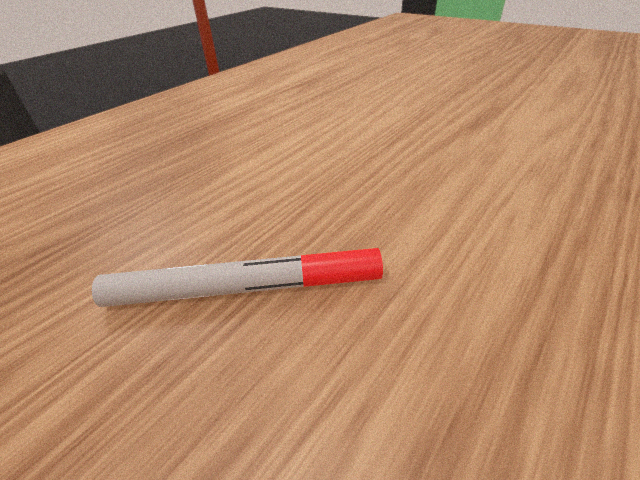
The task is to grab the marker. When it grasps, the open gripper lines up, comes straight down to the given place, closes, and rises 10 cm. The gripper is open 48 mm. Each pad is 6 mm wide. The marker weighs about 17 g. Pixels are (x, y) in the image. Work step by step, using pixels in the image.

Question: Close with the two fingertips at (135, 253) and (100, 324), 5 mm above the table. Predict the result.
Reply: Way in: clear.
The fingers overlap it by 11 mm from their tips.
Width at the pads: 15 mm
Once gripped, the pads press on it head-on.
Weight: about 17 g
Center of mass: (243, 276), 65 mm horizontally from the middle of where it's gripped
The pads can hold that.
Answer: It's held firmly, and lifts cleanly.
